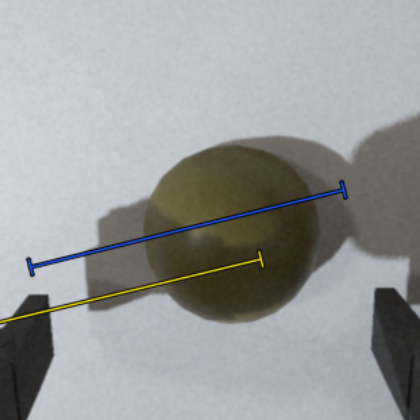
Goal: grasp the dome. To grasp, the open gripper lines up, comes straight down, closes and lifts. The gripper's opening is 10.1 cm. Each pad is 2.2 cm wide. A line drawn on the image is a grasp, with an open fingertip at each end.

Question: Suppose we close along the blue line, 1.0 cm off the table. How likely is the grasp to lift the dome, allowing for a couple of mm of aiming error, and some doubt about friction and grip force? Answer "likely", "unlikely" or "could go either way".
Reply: likely
